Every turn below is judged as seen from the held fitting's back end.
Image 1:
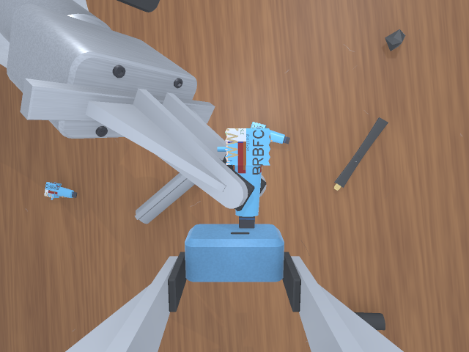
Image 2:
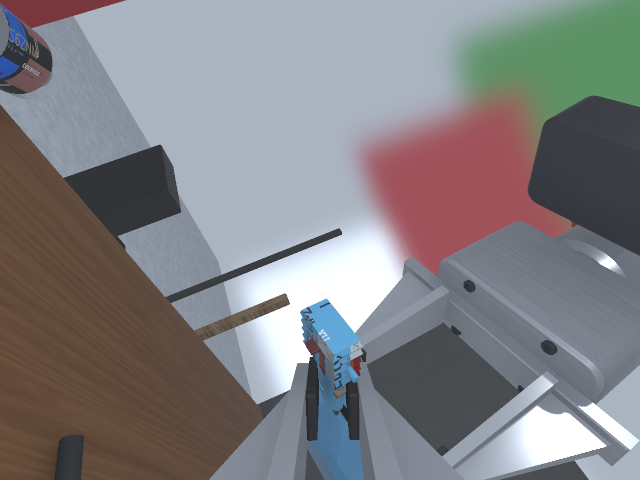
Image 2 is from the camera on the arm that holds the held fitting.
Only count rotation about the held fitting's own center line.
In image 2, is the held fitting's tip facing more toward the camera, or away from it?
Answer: Away

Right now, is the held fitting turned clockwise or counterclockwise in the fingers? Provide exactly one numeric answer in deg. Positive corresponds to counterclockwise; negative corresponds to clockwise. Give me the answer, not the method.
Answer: 30
